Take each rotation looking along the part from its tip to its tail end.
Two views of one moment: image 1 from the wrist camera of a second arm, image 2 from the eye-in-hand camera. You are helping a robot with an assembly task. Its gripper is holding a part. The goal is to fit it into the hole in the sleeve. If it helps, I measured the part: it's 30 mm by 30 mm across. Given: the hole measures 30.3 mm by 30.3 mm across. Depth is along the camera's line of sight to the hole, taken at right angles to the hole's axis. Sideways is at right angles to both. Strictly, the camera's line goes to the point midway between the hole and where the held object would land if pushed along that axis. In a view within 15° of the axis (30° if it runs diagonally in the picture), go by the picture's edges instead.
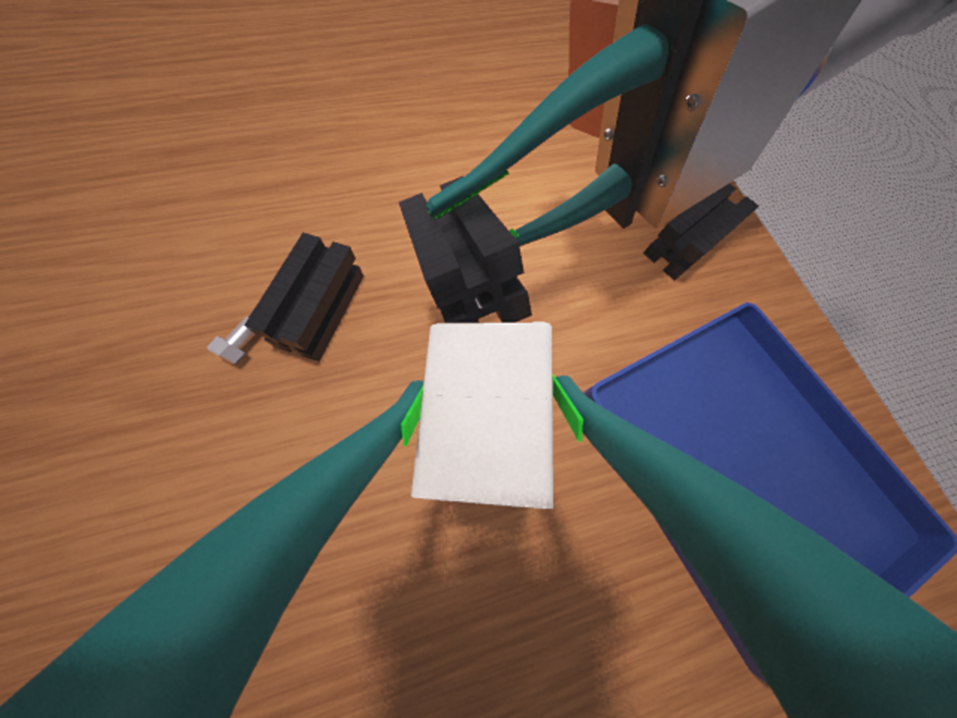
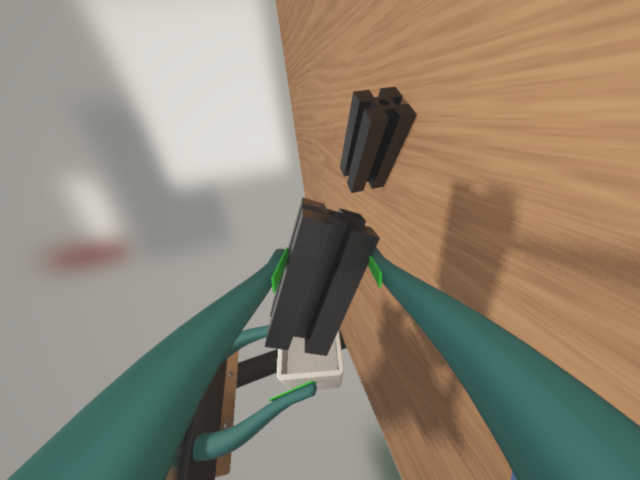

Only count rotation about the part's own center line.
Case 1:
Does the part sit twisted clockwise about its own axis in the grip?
Yes
